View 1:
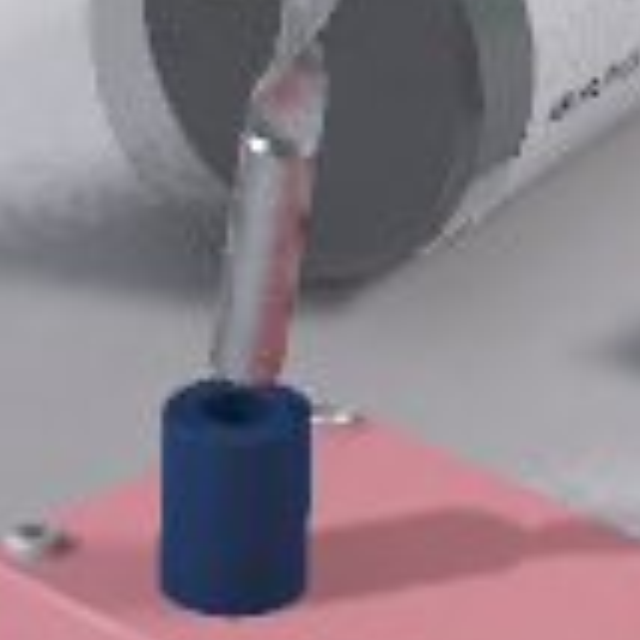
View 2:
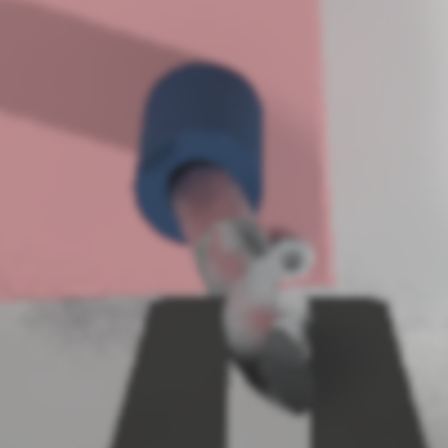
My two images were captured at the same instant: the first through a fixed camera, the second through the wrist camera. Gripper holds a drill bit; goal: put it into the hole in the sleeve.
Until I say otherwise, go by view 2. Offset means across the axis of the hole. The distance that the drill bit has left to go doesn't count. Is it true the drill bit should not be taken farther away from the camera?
No
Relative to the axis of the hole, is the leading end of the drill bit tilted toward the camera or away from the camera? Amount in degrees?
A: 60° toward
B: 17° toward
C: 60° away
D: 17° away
D
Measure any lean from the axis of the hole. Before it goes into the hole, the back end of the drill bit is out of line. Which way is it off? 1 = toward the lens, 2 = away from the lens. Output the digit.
1
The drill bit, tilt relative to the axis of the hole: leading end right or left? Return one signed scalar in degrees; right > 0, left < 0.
-6
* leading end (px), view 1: (246, 364)
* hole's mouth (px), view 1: (237, 406)
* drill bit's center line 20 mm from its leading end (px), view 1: (270, 206)
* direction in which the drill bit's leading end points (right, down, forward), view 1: [-0.15, 0.84, 0.53]
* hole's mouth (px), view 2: (198, 191)
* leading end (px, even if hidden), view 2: (205, 197)
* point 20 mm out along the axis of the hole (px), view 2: (191, 285)
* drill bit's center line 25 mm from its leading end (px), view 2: (230, 249)
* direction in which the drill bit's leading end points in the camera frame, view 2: [-0.13, -0.01, 0.99]
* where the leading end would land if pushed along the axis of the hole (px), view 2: (207, 173)
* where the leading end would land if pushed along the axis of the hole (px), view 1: (244, 417)
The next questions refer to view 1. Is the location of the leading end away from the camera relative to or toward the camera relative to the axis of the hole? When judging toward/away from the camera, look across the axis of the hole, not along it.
toward
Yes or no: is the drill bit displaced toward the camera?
Yes
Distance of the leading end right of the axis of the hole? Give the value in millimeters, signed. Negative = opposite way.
1
